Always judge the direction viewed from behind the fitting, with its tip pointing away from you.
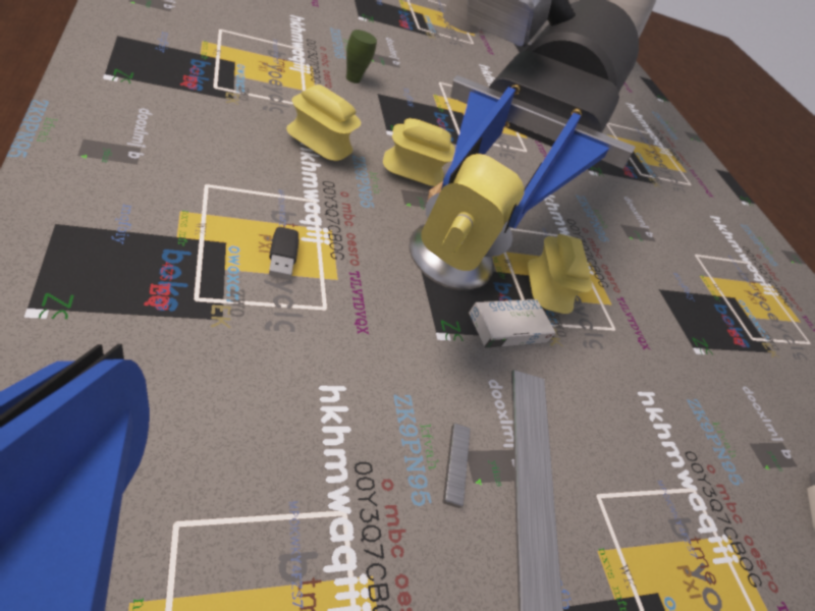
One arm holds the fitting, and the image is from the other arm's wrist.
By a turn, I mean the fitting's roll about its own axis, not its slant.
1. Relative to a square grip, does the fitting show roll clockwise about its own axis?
No
